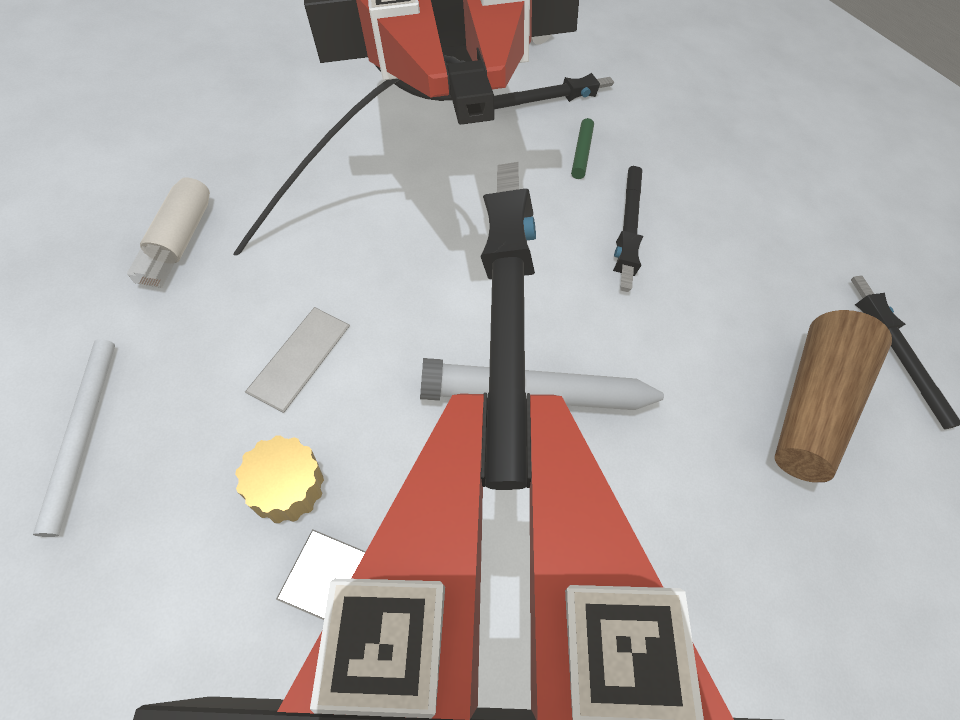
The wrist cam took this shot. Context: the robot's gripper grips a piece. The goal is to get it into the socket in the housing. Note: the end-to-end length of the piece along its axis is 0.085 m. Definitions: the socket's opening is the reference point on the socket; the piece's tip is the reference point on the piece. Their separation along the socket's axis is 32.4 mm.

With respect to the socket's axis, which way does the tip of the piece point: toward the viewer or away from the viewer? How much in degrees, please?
5.1° toward
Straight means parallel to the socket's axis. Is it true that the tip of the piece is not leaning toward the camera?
No
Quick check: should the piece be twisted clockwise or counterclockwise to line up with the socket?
clockwise
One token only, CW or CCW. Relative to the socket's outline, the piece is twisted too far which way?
CCW
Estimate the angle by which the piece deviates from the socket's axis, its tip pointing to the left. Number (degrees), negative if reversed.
-13.1
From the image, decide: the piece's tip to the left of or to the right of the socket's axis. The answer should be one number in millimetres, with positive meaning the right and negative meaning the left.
3.7
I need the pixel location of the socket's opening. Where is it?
(475, 109)
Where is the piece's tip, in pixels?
(509, 167)
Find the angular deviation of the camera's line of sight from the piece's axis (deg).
41.0
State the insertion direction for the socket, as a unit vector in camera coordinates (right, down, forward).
[-0.16, -0.78, 0.61]
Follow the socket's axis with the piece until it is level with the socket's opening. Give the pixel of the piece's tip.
(488, 107)
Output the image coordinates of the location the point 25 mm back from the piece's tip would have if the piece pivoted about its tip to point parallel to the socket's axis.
(529, 227)
